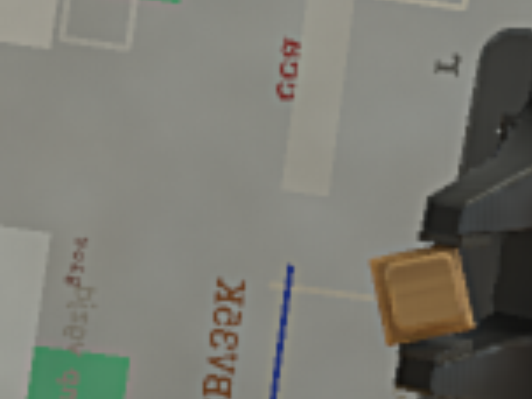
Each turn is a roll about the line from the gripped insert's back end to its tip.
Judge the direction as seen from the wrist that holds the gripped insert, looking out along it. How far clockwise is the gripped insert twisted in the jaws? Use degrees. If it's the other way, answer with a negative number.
22
